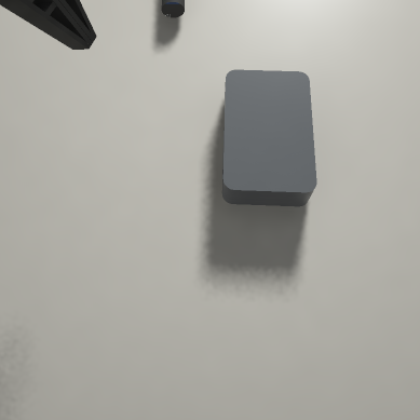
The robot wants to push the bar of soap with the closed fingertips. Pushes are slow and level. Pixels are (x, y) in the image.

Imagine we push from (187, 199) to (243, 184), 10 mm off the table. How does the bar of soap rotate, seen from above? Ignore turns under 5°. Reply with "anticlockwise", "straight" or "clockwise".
anticlockwise
